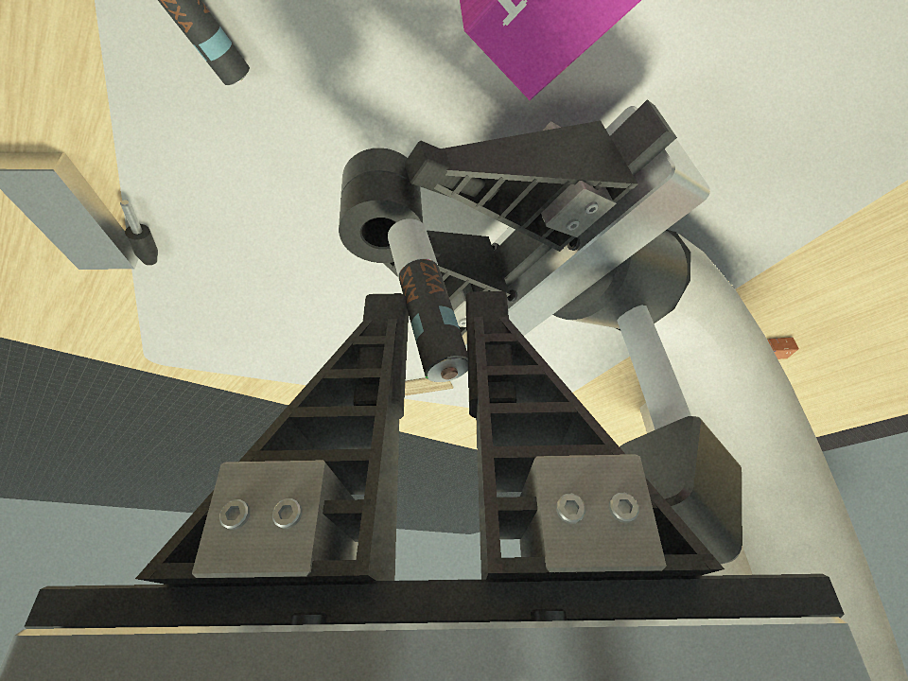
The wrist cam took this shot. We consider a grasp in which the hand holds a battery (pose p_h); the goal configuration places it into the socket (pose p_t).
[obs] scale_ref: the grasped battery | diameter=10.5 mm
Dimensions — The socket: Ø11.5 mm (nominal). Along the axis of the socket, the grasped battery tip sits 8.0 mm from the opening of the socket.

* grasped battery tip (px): [406, 233]
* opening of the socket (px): [381, 233]
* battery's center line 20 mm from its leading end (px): [423, 288]
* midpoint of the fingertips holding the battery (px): [436, 303]
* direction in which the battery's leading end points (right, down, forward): [-0.26, -0.81, 0.53]
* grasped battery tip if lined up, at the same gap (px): [381, 254]
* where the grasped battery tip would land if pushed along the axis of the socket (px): [405, 213]
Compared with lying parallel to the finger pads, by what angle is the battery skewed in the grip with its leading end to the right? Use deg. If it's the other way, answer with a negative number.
-14
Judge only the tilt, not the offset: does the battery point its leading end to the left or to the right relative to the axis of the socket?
left
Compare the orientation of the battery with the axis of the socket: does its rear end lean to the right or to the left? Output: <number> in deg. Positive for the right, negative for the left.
10
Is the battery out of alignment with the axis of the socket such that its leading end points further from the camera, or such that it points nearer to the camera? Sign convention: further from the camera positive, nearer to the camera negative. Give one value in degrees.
1
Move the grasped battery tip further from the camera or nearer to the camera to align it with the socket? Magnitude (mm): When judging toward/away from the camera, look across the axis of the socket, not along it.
further, 7.8 mm
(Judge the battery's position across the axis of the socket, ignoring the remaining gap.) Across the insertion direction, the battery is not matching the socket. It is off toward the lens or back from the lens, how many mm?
Toward the lens, 7.8 mm.
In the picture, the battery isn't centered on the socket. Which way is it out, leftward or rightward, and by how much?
Rightward, 6.9 mm
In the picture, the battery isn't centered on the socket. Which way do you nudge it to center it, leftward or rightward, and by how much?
Leftward, 6.9 mm
